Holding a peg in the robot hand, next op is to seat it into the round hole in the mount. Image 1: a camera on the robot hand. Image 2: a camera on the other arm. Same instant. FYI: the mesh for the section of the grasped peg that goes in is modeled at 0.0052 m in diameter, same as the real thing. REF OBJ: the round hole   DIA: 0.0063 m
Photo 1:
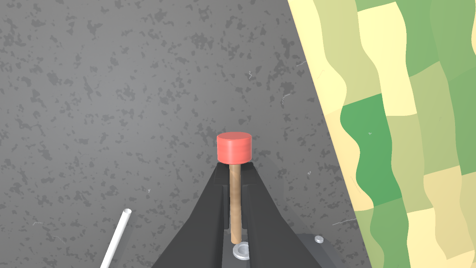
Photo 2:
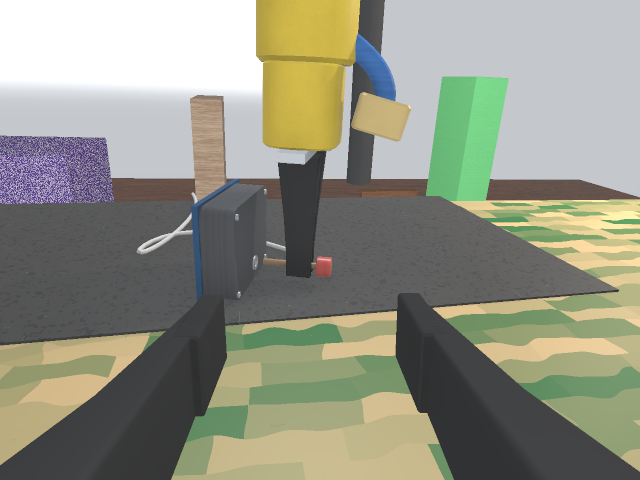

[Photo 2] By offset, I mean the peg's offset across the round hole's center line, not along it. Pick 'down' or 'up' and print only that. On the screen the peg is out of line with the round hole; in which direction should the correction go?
down
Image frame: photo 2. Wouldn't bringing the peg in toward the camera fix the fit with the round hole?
Yes
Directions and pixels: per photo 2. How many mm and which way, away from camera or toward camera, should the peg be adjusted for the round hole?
3.5 mm toward the camera.
